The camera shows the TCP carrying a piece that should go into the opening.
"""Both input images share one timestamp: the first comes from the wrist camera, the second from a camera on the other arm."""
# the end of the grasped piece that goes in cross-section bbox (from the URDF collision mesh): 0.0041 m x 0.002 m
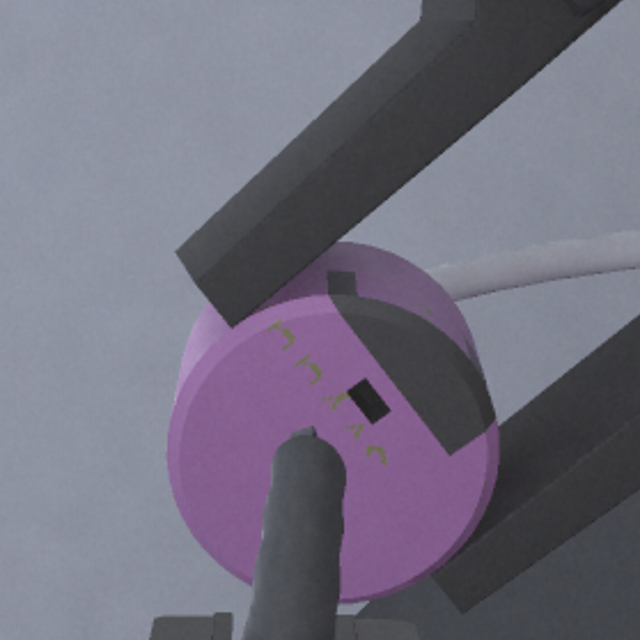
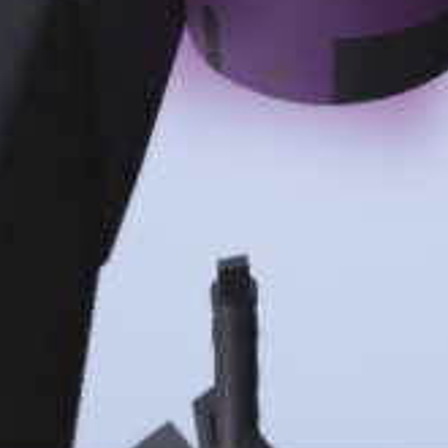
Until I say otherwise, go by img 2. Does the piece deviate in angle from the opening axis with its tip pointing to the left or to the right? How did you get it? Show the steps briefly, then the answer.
Tip at (233, 262)
30 mm back along its center line: (237, 399)
If it were straight, that would be at (244, 404)
The difference has a component of 7.3 px to the left
At about 6.72 px/mm, that's 7.3 / 6.72 = 1.1 mm
Its back end leans asin(1.1 / 30) = 2° that way, so its tip points to the right
=> Right
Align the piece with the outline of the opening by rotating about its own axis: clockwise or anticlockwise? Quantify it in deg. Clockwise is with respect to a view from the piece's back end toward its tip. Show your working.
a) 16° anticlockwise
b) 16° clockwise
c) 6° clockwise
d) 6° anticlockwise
Across its tip, its midline runs from (218, 265) to (248, 259)
Matched to the opening, that would run from (218, 261) to (248, 262)
So it's rolled about 16° clockwise
=> a
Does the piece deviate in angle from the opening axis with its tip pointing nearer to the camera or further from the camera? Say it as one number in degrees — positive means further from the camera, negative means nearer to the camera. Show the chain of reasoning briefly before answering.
Tip at (233, 262)
30 mm back along its center line: (237, 399)
If it were straight, that would be at (244, 404)
The difference has a component of 5.4 px further from the camera
At about 5.77 px/mm, that's 5.4 / 5.77 = 0.9 mm
Its back end leans asin(0.9 / 30) = 2° that way, so its tip points nearer to the camera
=> -2
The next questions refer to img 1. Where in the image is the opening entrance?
(368, 401)
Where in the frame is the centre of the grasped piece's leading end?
(311, 450)
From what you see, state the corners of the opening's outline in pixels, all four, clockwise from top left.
(345, 391), (365, 377), (391, 411), (372, 425)
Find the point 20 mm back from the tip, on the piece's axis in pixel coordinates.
(300, 552)
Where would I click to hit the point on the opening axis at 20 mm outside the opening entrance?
(376, 477)
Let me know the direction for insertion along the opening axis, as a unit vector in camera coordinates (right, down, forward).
[0.05, -0.48, 0.88]
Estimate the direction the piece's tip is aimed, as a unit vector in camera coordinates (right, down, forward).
[0.09, -0.46, 0.88]
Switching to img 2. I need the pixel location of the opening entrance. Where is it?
(305, 56)
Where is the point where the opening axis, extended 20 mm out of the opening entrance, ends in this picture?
(308, 182)
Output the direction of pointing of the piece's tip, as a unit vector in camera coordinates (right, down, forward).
[0.02, -0.84, -0.55]
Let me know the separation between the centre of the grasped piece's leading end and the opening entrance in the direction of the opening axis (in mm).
34.0 mm
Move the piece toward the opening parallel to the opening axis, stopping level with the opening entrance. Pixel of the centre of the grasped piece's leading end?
(217, 58)
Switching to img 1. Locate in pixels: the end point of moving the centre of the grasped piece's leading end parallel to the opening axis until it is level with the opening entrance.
(309, 323)
